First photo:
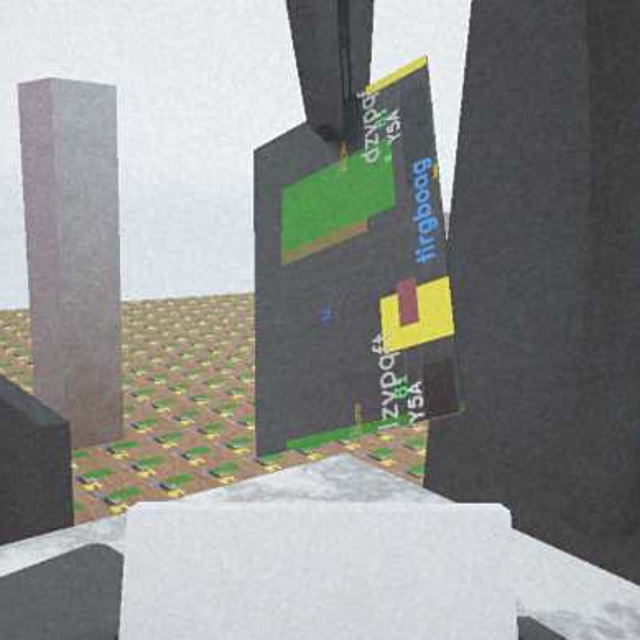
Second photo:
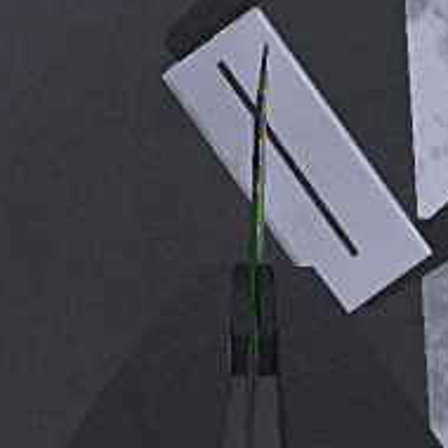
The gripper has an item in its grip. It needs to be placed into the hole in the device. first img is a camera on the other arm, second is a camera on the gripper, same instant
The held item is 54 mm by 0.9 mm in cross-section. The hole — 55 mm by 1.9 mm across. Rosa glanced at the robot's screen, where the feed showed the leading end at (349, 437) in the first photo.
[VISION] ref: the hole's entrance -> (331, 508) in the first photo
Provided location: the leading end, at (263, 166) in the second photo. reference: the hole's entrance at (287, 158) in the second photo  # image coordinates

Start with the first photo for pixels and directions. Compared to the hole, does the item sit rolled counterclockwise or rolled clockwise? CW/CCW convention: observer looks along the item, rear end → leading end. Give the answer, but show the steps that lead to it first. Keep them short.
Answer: Across its leading end, its midline runs from (261, 456) to (456, 413)
Matched to the hole, that would run from (230, 441) to (468, 432)
So it's rolled about 37° clockwise
Answer: clockwise
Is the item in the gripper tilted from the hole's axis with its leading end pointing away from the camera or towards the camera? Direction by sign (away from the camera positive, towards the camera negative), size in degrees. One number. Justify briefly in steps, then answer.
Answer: Leading end at (349, 437)
50 mm back along its center line: (339, 232)
If it were straight, that would be at (348, 224)
The difference has a component of 7.2 px away from the camera
At about 1.92 px/mm, that's 7.2 / 1.92 = 3.8 mm
Its rear end leans asin(3.8 / 50) = 4° that way, so its leading end points towards the camera
Answer: -4
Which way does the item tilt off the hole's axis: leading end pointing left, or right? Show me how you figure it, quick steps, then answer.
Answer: Leading end at (349, 437)
50 mm back along its center line: (339, 232)
If it were straight, that would be at (348, 224)
The difference has a component of 8.8 px left
At about 4.27 px/mm, that's 8.8 / 4.27 = 2.1 mm
Its rear end leans asin(2.1 / 50) = 2° that way, so its leading end points right
Answer: right
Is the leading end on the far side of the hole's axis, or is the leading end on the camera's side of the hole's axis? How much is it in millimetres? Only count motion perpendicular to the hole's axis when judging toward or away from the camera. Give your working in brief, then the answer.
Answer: Leading end at (349, 437), hole at (331, 508)
Gap along the axis ≈ 15.5 mm
Pushed straight in, it lands at (350, 509)
Its miss has a component of 1.6 px away from the camera
Scale that way ≈ 0.36 px/mm
Offset = 1.6 / 0.36 = 4.4 mm
Answer: 4.4 mm to the far side
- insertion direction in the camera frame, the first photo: [-0.01, 0.97, -0.24]
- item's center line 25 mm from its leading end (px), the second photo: (260, 195)
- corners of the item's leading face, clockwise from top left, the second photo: (264, 49), (268, 49), (262, 281), (257, 281)
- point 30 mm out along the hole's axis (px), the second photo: (293, 180)
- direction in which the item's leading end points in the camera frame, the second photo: [0.05, -0.04, 1.00]
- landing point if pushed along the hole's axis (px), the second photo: (261, 155)
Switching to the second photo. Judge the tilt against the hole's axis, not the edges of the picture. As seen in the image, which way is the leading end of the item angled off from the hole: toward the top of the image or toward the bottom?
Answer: top
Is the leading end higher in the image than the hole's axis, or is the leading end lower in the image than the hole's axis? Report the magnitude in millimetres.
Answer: 0.6 mm higher
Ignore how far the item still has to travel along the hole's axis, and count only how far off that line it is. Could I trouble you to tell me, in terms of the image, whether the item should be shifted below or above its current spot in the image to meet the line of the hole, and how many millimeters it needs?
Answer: Below, 0.6 mm
